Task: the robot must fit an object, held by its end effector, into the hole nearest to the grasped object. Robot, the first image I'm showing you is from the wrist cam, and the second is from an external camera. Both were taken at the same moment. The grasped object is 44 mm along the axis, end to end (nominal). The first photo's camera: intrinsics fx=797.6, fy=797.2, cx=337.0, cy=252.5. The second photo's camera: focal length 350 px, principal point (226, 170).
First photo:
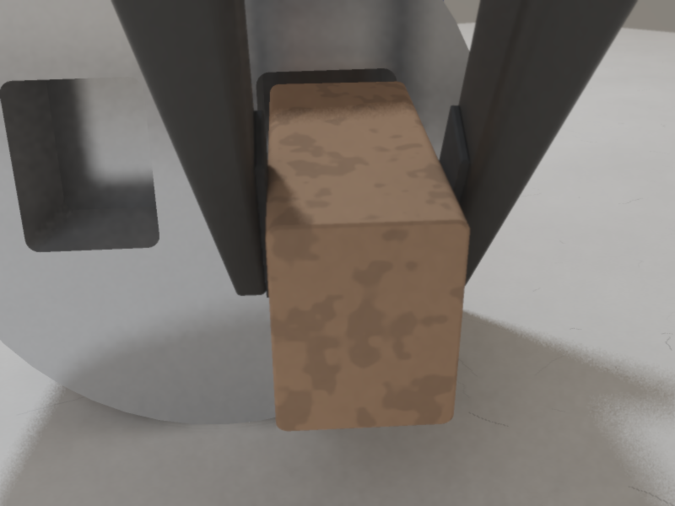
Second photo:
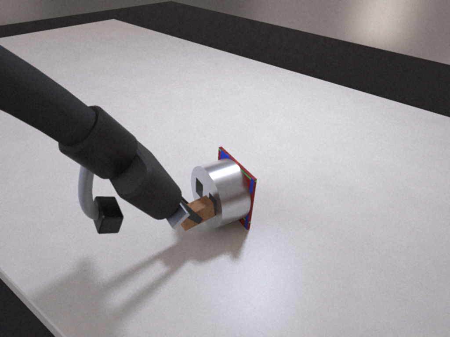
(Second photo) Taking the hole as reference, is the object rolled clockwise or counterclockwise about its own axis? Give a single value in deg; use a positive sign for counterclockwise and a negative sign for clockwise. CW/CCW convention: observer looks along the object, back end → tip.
-0.8

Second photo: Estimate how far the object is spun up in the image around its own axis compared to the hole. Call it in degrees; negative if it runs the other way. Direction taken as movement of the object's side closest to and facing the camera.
-0.8

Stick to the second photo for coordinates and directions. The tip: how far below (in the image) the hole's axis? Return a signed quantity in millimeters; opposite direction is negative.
+1

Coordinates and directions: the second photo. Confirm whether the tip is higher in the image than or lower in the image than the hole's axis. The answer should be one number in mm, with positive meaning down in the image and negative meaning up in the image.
+1
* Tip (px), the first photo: (338, 164)
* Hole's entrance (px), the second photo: (212, 204)

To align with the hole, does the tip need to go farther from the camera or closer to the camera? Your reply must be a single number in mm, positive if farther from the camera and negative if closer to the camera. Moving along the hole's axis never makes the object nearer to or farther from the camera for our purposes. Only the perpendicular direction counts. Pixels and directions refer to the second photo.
+1

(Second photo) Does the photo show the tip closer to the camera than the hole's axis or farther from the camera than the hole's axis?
Closer
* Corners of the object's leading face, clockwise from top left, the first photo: (269, 83), (406, 80), (400, 236), (276, 240)
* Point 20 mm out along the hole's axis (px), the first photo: (334, 194)
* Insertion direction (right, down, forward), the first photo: [-0.05, -0.35, 0.94]
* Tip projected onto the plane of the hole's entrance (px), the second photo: (213, 204)
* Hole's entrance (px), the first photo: (328, 158)
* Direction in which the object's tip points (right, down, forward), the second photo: [0.84, -0.38, 0.37]
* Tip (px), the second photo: (210, 205)

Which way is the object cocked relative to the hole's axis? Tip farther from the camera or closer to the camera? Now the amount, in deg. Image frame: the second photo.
5.8° closer

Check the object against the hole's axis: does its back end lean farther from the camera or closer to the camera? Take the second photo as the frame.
Farther
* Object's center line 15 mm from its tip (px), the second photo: (200, 210)
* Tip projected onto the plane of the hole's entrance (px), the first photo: (337, 158)
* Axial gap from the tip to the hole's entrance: 4 mm
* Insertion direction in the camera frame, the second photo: [0.85, -0.26, 0.46]
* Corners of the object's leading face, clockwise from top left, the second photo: (206, 194), (213, 203), (215, 216), (207, 207)
